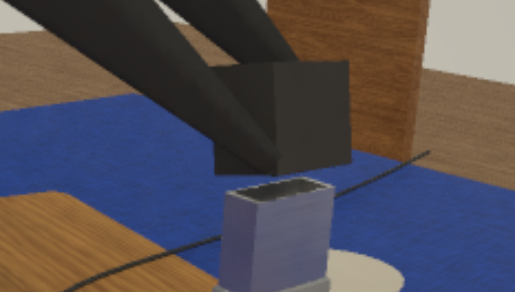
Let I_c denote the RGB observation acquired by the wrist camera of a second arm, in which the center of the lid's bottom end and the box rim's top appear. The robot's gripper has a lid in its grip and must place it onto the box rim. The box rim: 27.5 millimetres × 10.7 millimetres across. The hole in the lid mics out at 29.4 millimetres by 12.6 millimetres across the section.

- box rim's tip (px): x=281, y=189
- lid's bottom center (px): x=285, y=169
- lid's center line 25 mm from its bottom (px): x=281, y=63
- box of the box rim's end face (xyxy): [224, 176, 335, 203]
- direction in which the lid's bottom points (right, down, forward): [0.05, 0.99, 0.10]
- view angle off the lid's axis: 85.6°
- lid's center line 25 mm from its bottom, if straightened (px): x=294, y=64
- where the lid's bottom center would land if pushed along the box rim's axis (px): x=283, y=193

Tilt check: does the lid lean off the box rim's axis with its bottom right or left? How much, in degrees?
right, 7.4°

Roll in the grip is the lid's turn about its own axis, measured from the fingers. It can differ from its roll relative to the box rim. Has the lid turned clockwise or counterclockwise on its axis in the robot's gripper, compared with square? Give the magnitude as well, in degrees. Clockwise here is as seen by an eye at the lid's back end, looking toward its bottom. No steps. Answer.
clockwise, 14.3°

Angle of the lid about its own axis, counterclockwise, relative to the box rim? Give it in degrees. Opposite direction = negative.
10.5

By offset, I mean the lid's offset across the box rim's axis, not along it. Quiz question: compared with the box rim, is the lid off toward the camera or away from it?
Toward it

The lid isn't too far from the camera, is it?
No, it isn't.

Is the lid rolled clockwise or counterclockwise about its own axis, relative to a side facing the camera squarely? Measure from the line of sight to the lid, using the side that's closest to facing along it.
clockwise

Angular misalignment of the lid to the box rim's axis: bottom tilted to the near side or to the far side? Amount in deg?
near side, 10.3°

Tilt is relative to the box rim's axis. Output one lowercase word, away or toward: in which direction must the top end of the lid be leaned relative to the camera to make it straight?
toward

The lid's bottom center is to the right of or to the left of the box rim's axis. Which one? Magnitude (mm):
right, 0.6 mm
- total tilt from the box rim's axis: 12.7°
